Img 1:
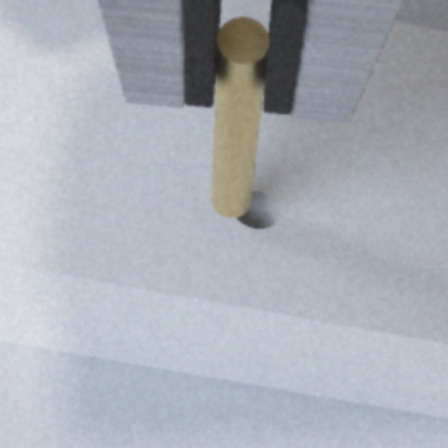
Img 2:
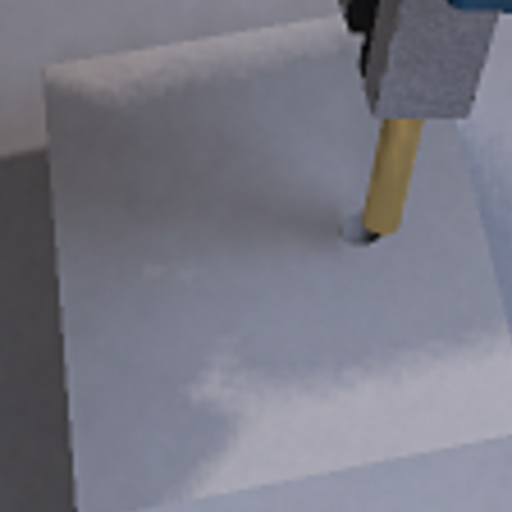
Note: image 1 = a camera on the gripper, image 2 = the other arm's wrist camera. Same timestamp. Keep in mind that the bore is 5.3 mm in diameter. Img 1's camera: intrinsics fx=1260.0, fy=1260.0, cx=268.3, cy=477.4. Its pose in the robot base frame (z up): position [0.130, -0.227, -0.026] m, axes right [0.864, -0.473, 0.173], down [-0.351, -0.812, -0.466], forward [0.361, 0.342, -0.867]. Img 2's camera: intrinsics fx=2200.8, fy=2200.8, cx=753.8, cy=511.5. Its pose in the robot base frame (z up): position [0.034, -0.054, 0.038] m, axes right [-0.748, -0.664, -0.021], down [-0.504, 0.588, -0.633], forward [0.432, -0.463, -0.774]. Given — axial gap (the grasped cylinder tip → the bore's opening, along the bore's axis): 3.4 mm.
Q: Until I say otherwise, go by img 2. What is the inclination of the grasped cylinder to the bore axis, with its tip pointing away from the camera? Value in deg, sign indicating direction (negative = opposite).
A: +5
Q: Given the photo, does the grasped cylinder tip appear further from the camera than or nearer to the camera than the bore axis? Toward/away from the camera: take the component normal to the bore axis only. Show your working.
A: Img 2: tip at (381,220), bore at (362,228)
Img 1: tip at (231,199), bore at (256,209)
Let g be the gap along the axis, d the offset away from img 2's camera, and s the offset to the right in img 2
s ≈ 2.2 mm
In img 2 it looks 0.5 mm out along the axis: 0.74 g + 0.67 d = 0.5
In img 1 it looks -2.8 mm across the axis (right is positive): 1.0 d + 0.09 s = -2.8
Solving: g = 3.4 mm, d = -3.0 mm
Final answer: nearer
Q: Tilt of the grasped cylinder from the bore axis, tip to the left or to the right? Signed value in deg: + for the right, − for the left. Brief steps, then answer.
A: Tip at (381,220)
10 mm back along its center line: (395,154)
If it were straight, that would be at (366,151)
The difference has a component of 27.6 px to the right
At about 9.53 px/mm, that's 27.6 / 9.53 = 2.9 mm
Its top leans asin(2.9 / 10) = 17° that way, so its tip points to the left
Final answer: -17
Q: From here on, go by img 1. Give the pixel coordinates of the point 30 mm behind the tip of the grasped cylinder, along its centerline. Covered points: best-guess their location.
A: (243,41)
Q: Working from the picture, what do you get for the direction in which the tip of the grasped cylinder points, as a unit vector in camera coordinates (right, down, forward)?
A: [-0.06, 0.21, 0.98]
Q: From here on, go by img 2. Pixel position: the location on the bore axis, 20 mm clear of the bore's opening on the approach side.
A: (331,88)
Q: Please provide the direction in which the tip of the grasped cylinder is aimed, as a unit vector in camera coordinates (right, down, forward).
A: [-0.28, 0.60, 0.75]
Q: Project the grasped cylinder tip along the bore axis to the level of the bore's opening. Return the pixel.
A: (385,243)
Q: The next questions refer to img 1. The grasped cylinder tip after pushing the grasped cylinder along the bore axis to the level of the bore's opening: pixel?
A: (226,220)
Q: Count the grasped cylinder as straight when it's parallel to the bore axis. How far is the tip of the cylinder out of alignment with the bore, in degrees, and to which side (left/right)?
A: 3 degrees, right
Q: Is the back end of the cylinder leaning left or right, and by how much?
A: Left, 3°
